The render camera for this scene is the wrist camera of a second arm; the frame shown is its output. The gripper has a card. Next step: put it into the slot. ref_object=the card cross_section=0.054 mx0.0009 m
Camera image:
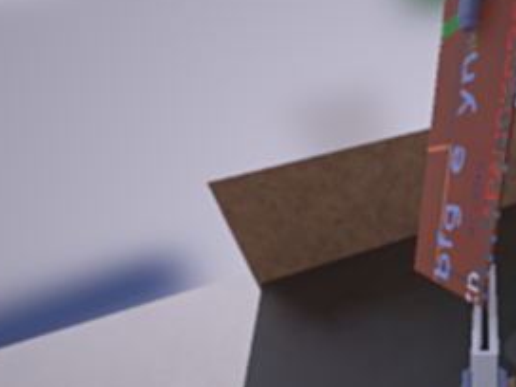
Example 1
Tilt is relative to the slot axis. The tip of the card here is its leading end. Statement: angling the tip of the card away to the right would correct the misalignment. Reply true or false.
true
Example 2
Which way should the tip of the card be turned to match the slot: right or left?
Right
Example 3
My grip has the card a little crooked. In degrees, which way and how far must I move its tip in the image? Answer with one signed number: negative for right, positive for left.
-9°
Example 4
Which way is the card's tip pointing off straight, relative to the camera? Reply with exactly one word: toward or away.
toward
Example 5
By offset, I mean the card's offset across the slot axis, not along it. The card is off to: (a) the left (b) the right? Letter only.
a
